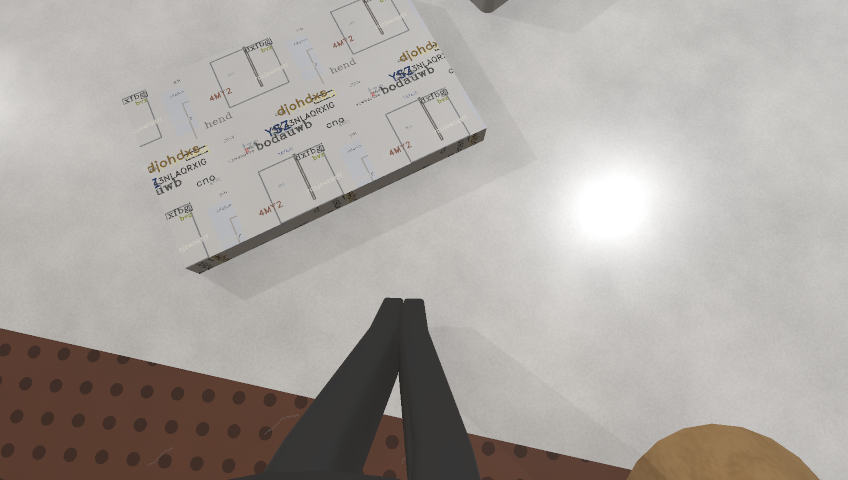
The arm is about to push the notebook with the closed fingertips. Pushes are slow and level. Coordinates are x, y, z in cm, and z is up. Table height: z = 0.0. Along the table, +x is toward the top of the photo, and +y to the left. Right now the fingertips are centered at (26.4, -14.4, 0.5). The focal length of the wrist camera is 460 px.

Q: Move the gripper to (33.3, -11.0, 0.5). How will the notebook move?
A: It slides along with almost no turn.

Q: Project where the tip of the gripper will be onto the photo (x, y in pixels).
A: (324, 156)

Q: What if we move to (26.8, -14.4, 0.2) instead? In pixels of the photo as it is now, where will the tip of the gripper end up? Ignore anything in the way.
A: (403, 312)
